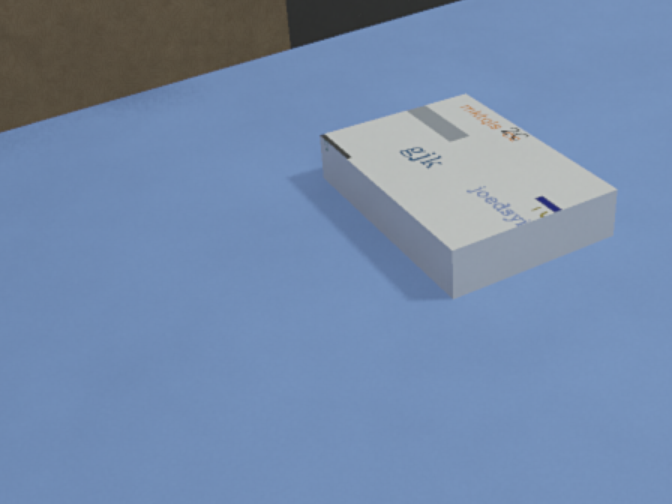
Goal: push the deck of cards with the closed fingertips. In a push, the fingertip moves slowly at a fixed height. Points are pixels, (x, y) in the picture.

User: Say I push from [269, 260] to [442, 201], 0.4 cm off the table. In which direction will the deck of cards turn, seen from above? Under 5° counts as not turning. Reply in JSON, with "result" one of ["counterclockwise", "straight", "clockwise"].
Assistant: {"result": "straight"}

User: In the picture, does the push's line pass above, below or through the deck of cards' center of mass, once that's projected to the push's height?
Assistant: Through it

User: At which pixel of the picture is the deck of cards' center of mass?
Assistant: [460, 183]

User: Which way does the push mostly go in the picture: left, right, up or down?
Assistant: right
